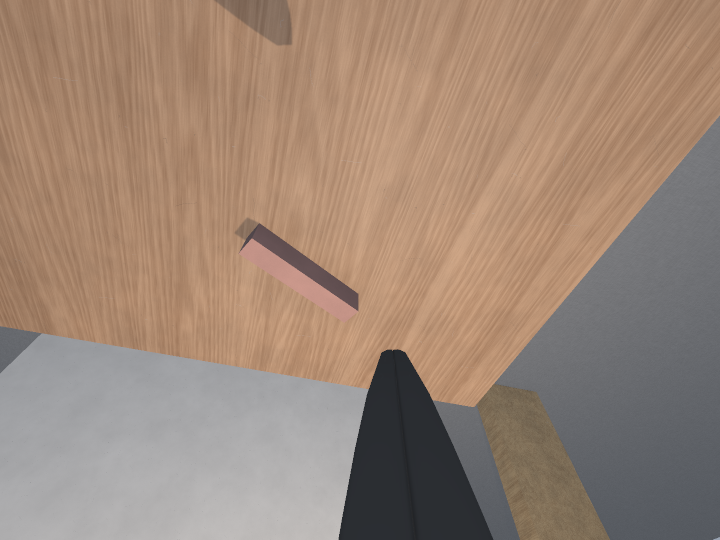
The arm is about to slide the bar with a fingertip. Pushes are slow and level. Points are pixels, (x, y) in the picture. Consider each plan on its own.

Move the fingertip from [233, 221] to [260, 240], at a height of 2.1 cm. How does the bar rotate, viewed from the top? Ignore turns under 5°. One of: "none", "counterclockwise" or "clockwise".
none

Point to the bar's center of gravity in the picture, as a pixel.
[304, 275]

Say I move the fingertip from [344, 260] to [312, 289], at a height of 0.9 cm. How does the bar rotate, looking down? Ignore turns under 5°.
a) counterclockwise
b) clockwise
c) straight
b

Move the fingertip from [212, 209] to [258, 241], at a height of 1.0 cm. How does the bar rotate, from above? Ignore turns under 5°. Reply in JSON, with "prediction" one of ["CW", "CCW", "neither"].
{"prediction": "neither"}

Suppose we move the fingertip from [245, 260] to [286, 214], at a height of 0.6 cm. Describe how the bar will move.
It slides, and turns clockwise by about 40° (seen from above).

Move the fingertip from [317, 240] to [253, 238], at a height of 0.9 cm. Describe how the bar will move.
It slides, and turns counterclockwise by about 15° (seen from above).

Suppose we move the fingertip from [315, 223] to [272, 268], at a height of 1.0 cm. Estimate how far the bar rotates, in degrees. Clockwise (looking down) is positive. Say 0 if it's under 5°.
-28

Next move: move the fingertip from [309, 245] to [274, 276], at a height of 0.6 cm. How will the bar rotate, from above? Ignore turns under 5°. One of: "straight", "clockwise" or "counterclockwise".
counterclockwise

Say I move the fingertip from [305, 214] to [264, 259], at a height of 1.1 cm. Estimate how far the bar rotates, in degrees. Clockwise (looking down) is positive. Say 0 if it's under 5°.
-23

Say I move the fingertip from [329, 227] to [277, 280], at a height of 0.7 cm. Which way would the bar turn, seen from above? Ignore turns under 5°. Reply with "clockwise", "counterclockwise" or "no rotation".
counterclockwise
